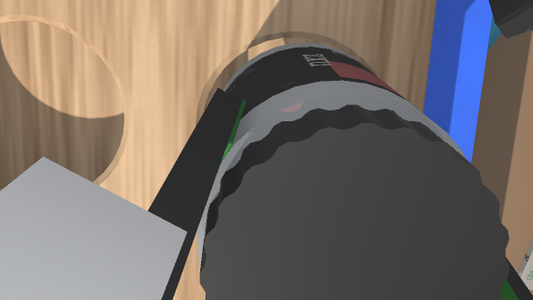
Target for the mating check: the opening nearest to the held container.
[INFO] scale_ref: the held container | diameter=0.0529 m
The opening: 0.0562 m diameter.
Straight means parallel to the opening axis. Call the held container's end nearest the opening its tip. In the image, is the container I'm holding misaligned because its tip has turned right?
No
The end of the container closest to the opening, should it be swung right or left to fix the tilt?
It should be swung right.
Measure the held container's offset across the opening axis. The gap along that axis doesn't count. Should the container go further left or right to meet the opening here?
left
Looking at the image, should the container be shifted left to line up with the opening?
Yes
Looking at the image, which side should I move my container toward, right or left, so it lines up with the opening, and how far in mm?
Left, 2.3 mm
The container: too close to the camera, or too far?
Too close
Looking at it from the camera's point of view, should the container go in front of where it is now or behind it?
behind
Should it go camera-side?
No.
